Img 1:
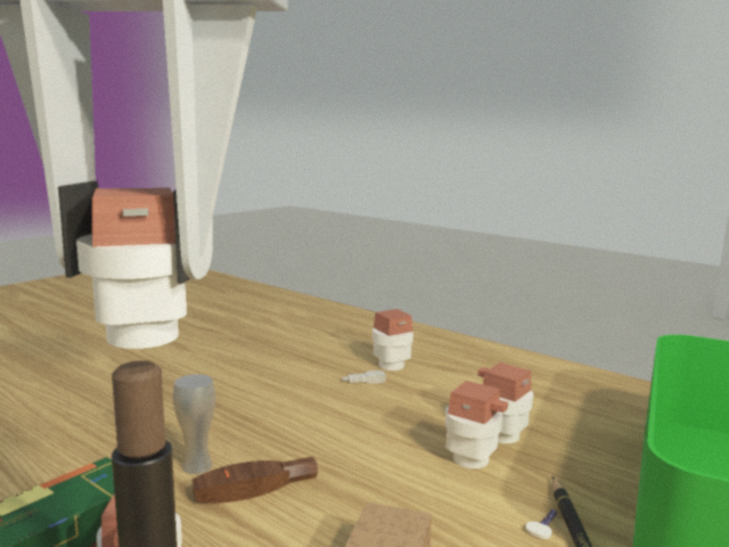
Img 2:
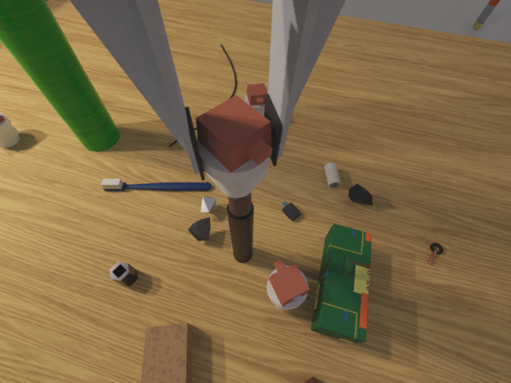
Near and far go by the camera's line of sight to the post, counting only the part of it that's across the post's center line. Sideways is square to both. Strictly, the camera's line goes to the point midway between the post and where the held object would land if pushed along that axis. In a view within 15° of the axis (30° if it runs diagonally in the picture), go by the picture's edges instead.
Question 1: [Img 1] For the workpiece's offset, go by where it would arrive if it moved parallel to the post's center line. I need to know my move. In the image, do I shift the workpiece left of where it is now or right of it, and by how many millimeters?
Left of it, 3 mm
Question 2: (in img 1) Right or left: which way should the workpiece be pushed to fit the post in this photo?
It should be pushed to the left.
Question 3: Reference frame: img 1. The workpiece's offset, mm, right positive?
3 mm
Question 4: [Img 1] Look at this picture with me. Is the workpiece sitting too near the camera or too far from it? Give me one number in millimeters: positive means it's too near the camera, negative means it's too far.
-2 mm
